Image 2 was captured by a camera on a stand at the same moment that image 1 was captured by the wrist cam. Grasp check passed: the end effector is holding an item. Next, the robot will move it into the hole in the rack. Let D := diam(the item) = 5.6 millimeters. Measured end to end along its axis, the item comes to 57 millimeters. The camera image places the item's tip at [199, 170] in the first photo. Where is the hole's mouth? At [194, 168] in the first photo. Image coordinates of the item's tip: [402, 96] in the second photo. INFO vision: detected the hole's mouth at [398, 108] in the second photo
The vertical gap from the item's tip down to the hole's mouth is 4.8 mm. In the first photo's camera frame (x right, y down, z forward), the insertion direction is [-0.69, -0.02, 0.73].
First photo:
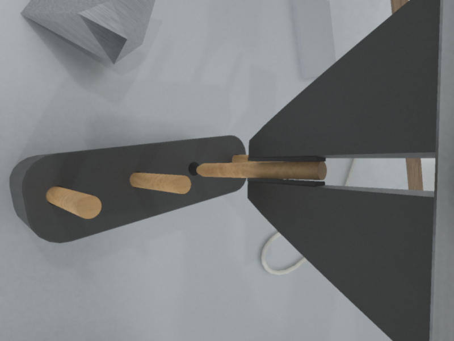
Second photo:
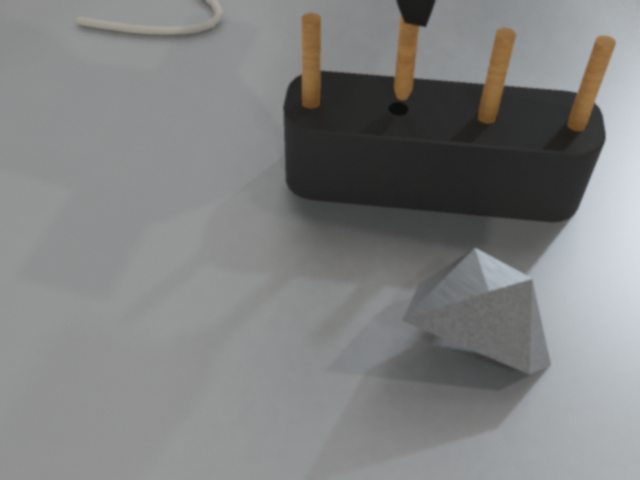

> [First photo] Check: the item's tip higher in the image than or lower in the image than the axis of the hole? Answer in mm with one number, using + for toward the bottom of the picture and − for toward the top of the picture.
0
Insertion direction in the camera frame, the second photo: [-0.01, 0.63, 0.78]
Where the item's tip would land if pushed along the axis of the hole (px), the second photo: [400, 108]

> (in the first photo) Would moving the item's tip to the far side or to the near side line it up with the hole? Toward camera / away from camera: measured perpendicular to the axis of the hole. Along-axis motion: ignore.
Far side

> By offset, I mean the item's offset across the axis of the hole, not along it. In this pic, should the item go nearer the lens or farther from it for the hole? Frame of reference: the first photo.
Farther
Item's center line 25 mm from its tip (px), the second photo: [409, 29]
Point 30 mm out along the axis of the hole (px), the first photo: [242, 170]
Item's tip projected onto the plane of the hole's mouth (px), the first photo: [192, 169]
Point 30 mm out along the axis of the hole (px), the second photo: [407, 28]
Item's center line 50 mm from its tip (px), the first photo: [300, 170]

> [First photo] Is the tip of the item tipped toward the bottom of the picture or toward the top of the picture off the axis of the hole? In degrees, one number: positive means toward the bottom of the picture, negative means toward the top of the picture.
+1.1
